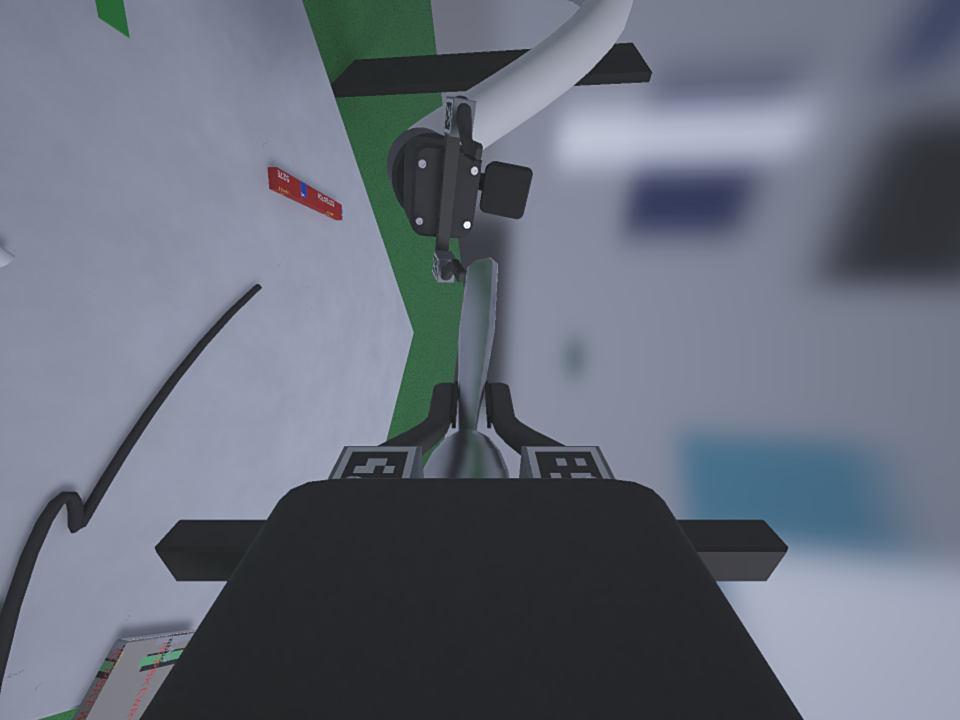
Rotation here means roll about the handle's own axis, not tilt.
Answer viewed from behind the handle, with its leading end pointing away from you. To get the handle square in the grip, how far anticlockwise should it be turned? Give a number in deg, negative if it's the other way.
-17
